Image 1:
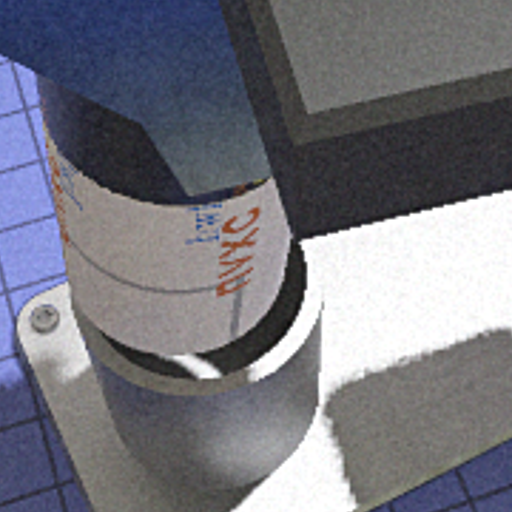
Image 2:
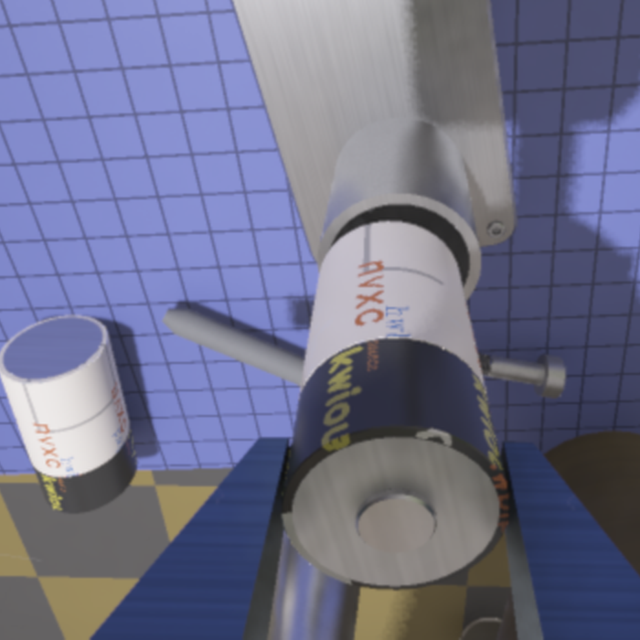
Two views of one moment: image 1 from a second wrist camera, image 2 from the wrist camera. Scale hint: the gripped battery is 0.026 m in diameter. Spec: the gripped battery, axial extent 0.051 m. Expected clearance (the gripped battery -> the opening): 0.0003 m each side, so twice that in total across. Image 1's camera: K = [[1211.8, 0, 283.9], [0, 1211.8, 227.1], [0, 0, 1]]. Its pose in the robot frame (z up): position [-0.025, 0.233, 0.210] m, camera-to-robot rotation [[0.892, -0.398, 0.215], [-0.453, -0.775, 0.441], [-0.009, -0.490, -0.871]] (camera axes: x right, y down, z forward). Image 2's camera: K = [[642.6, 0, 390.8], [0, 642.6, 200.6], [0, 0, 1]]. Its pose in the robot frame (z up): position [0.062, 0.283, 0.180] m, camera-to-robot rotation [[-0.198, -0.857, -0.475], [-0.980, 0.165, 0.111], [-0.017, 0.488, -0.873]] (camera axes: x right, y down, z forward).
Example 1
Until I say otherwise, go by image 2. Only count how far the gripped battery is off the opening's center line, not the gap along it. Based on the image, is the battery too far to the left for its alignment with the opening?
Yes
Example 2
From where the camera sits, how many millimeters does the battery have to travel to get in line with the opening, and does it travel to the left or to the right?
1.7 mm, to the right
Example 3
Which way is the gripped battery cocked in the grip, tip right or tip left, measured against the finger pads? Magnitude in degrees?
left, 2°
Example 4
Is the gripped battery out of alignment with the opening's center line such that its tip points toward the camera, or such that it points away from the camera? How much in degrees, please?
away, 5°
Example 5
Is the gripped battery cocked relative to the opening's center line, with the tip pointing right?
no
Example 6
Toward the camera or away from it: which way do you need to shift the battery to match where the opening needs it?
Toward
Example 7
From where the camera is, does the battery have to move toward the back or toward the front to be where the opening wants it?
front
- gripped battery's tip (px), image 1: x=175, y=254
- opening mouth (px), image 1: x=197, y=276
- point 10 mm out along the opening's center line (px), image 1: x=190, y=235
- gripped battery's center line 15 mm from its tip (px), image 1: x=177, y=190
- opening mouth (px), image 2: x=399, y=265
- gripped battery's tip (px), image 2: x=389, y=284
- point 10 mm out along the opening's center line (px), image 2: x=398, y=298
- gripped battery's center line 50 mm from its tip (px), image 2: x=396, y=516
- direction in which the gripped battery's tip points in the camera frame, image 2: [-0.02, -0.41, 0.91]
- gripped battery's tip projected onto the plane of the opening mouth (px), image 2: x=389, y=273
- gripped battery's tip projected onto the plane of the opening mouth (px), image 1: x=178, y=267
